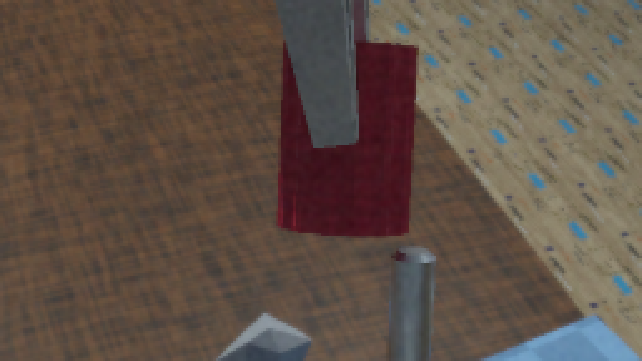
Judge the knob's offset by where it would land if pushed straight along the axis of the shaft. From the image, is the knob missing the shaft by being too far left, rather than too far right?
Yes

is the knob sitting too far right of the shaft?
no

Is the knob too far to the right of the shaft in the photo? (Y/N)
N

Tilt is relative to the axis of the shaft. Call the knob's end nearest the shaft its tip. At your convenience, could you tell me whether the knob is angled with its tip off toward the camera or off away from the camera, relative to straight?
Toward

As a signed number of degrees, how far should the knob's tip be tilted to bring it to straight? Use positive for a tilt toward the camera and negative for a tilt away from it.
-8°

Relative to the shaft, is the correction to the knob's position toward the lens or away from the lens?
Toward the lens

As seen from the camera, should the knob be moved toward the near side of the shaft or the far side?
near
